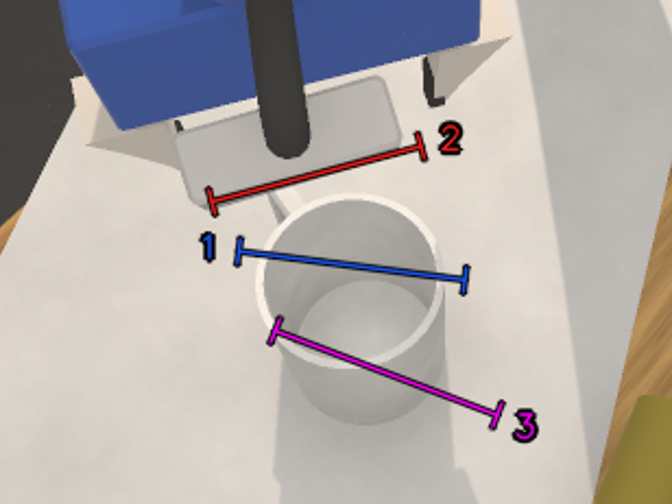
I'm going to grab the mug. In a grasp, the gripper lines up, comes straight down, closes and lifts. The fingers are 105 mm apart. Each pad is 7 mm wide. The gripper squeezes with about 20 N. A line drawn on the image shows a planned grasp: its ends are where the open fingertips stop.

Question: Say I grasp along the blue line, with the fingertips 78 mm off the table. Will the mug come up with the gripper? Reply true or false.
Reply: true
